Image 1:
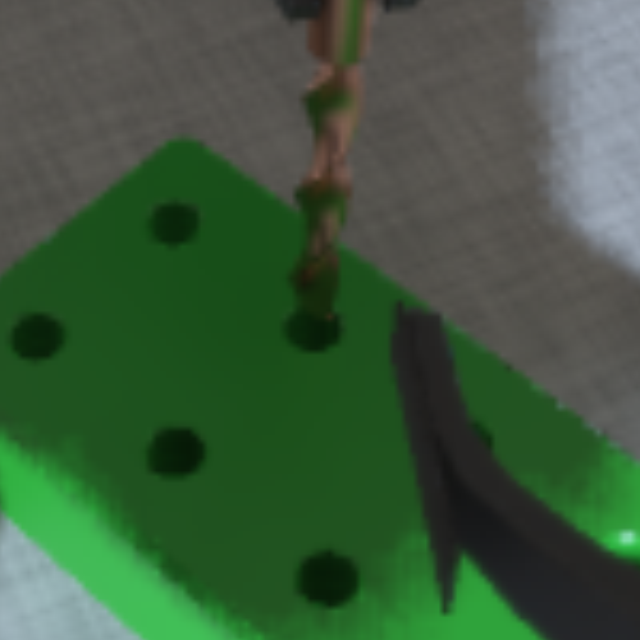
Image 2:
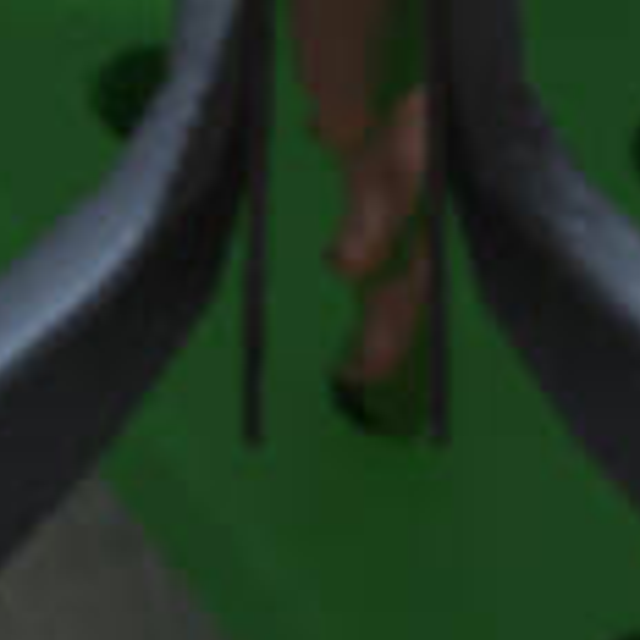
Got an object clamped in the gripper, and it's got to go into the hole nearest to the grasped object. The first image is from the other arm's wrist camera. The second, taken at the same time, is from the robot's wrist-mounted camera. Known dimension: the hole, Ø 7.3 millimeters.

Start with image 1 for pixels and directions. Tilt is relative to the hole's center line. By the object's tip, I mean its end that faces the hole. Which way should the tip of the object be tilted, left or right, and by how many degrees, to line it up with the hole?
Right, 2 degrees

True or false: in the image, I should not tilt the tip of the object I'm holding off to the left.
True

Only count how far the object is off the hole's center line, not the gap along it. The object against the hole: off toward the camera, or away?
away

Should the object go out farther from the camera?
No

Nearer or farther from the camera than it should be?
farther
